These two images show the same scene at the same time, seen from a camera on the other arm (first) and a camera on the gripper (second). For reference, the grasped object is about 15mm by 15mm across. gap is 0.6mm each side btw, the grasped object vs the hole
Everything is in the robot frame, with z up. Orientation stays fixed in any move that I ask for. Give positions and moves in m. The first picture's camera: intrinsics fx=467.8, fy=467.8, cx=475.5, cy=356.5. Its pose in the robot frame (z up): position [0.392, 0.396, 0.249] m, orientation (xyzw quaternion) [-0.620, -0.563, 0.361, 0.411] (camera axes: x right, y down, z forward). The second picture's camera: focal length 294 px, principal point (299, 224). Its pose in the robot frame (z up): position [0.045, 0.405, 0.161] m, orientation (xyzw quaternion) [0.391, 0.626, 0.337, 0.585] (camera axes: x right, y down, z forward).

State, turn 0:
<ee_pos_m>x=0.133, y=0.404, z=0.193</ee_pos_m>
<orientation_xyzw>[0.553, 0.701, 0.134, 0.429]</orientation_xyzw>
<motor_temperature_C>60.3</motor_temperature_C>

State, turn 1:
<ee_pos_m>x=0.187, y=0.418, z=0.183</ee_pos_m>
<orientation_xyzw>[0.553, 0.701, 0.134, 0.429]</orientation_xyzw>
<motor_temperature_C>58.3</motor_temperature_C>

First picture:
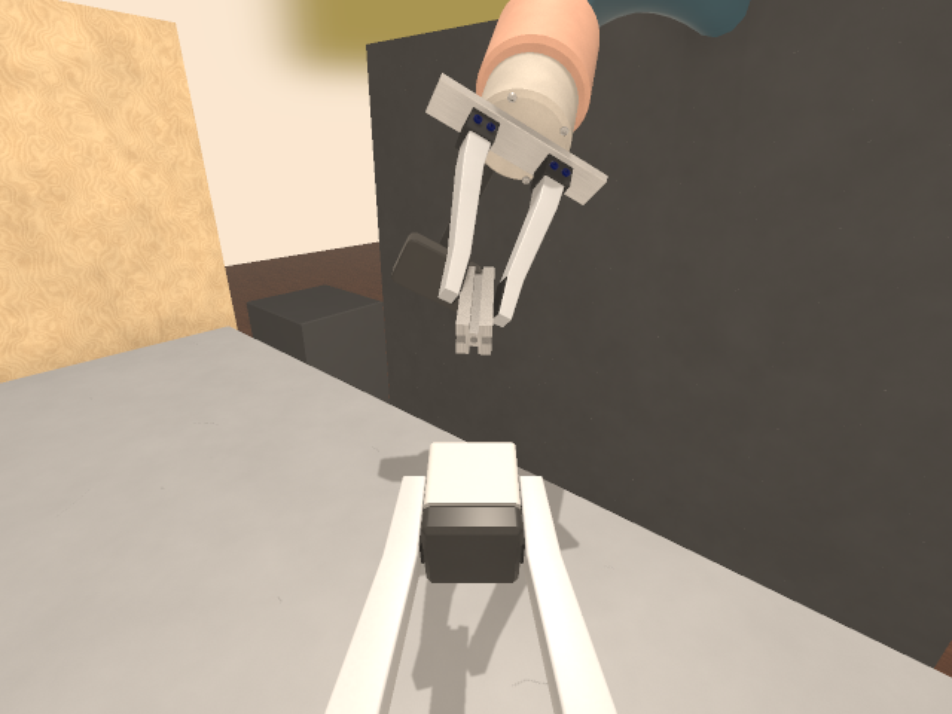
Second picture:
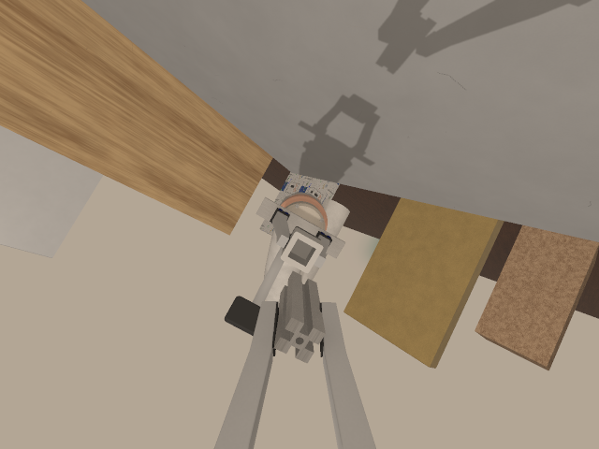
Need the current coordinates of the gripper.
x=0.187, y=0.418, z=0.183

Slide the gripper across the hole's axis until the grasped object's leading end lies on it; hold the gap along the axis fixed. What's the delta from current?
x=-0.001, y=0.000, z=-0.004
